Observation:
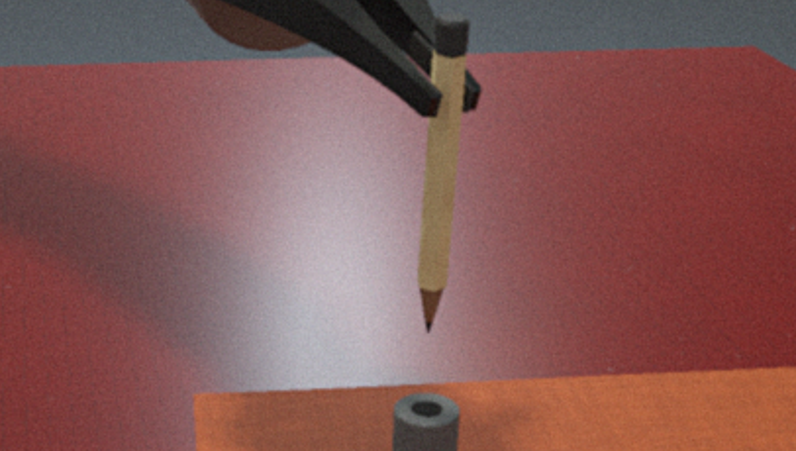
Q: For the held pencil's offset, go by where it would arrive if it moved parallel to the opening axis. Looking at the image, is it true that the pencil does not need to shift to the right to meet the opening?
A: No
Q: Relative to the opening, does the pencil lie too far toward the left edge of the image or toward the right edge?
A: It lies too far toward the left edge.
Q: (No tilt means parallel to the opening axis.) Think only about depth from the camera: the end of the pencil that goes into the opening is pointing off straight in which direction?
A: Away from the camera
